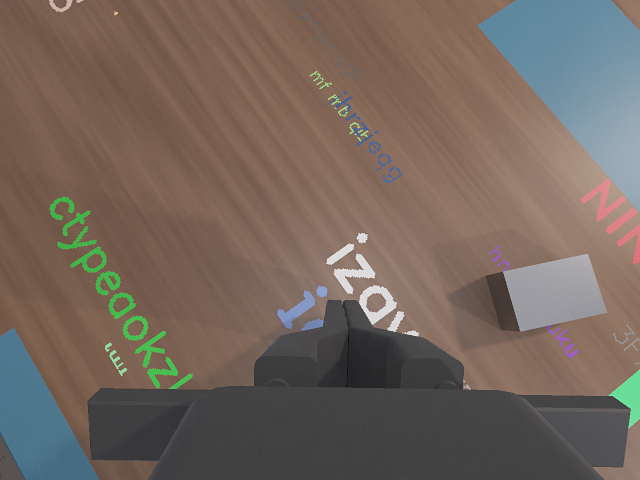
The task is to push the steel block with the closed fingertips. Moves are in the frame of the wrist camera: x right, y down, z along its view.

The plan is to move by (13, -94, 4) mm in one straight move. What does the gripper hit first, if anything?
Nothing
